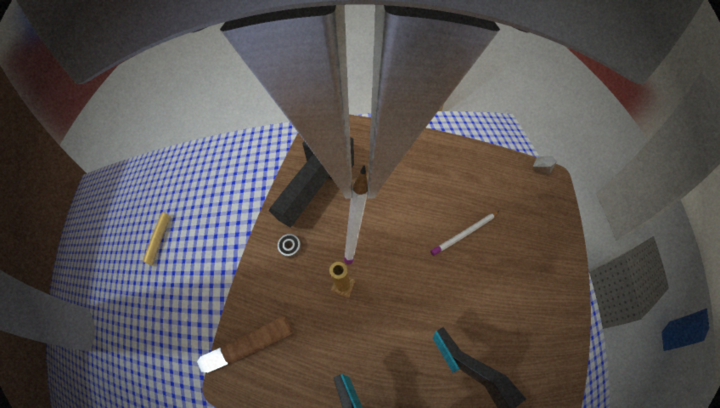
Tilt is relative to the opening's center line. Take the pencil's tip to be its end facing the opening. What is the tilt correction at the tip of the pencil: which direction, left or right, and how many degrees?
Right, 5°
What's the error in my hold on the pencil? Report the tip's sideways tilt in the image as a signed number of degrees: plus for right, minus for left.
-5°
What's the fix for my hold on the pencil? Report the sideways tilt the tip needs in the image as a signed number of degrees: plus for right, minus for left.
5°
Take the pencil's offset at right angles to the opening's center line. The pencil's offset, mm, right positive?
10 mm
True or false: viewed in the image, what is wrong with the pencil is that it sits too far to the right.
True
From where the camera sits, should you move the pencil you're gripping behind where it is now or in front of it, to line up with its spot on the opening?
In front
